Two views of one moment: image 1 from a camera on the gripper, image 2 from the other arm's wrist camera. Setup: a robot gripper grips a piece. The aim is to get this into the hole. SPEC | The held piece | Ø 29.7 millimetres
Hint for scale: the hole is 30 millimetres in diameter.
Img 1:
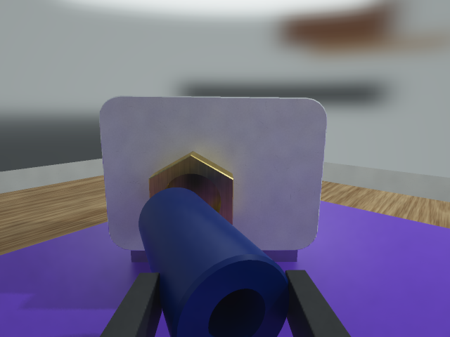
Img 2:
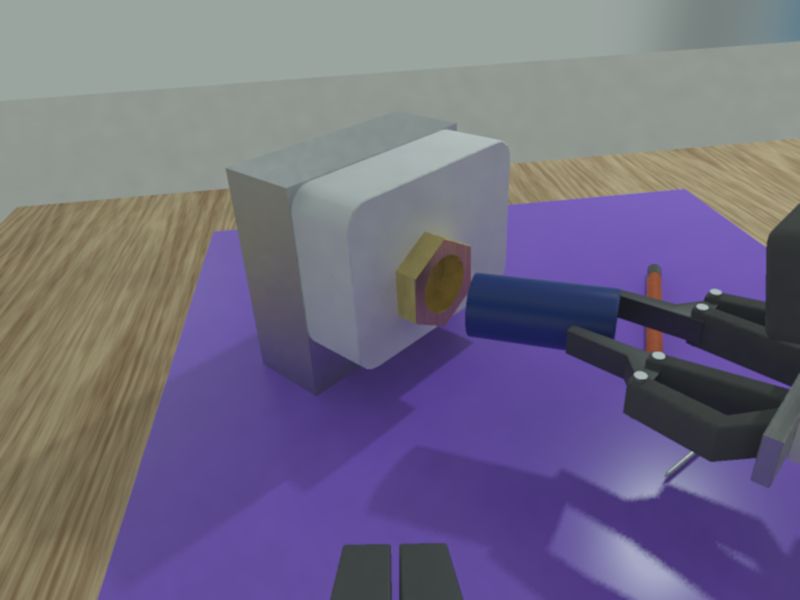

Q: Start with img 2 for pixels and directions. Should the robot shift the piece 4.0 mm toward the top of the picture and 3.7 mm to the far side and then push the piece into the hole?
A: Not yet. Tilt the piece's rear end 14 deg toward the bottom of the picture and 17 deg to the near side, pivoting on its leading end. Then make that move, and slide it straight in.
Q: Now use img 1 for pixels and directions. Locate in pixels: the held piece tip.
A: (174, 220)
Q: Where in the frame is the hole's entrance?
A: (191, 202)
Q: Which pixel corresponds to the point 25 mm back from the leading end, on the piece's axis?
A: (190, 245)
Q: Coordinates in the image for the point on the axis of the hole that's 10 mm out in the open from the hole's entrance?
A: (189, 209)
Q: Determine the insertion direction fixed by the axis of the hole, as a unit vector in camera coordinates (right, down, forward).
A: [-0.02, -0.21, 0.98]
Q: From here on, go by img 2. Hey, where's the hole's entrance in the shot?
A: (444, 284)
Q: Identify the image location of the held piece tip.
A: (473, 304)
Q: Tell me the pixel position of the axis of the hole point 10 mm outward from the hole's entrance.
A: (461, 290)
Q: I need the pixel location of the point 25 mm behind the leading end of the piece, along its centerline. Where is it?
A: (528, 311)
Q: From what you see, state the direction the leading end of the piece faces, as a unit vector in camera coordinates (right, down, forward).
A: [-0.94, -0.12, 0.33]
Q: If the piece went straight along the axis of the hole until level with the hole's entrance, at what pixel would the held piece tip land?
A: (437, 290)
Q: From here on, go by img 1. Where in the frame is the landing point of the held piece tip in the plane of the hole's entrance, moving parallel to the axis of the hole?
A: (180, 204)
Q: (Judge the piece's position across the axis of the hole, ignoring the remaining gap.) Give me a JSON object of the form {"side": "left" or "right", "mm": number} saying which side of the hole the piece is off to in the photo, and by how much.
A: {"side": "left", "mm": 4.8}
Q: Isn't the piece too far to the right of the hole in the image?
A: No
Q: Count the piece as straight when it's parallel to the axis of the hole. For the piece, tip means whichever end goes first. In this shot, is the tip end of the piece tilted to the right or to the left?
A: It's tilted to the left.
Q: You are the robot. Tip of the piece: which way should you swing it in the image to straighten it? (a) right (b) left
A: a
